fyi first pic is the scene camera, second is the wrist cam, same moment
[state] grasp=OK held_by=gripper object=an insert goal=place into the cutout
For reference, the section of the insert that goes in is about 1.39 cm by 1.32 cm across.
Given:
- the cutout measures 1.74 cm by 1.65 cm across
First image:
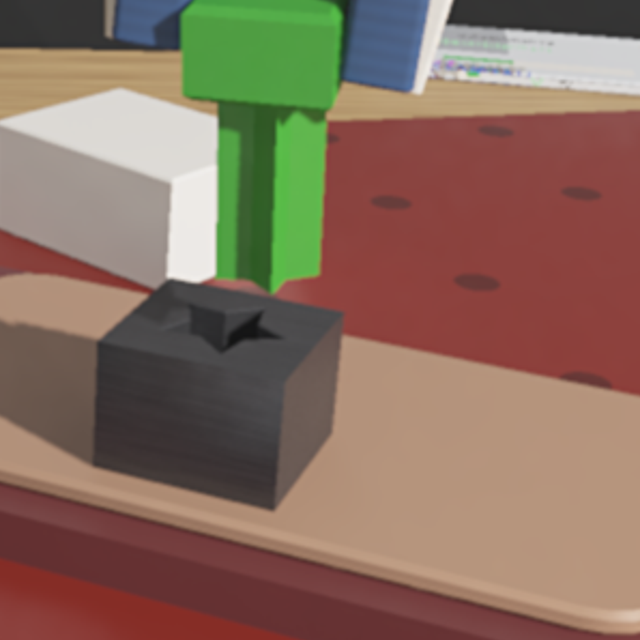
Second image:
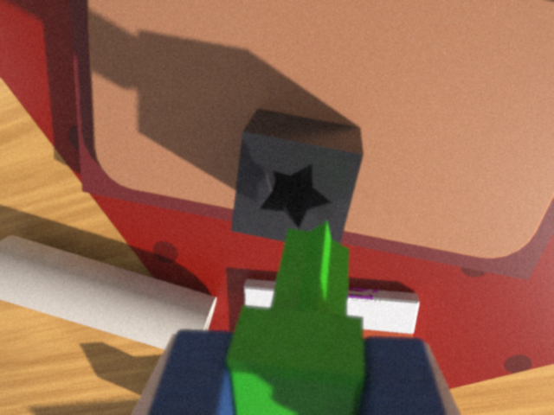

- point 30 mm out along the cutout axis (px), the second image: [275, 269]

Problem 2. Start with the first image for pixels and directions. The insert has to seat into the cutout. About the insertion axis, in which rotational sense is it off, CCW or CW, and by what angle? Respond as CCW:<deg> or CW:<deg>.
CCW:9

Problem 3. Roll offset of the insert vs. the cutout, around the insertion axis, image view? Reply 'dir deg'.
ccw 9
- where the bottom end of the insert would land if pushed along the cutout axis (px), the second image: [317, 219]
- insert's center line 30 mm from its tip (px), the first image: [271, 56]
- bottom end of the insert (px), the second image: [315, 246]

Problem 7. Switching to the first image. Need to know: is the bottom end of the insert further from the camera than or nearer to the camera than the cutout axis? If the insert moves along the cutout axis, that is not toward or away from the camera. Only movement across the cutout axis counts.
nearer
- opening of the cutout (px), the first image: [224, 325]
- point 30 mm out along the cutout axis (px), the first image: [238, 119]

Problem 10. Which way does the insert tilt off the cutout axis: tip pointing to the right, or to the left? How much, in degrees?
right, 2 degrees
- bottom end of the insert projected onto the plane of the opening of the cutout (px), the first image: [258, 349]

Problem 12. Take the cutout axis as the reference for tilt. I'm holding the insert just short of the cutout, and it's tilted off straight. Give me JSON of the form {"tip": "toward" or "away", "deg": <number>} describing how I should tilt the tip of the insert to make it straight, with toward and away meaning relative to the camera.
{"tip": "toward", "deg": 6}

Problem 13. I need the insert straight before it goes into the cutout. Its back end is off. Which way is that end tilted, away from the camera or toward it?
Toward the camera.
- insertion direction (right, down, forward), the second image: [0.13, -0.46, 0.88]
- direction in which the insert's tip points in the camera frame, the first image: [0.01, 0.87, 0.50]
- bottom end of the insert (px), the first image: [264, 268]
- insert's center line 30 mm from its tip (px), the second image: [299, 362]
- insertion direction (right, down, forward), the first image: [-0.04, 0.91, 0.41]
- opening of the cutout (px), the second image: [292, 195]
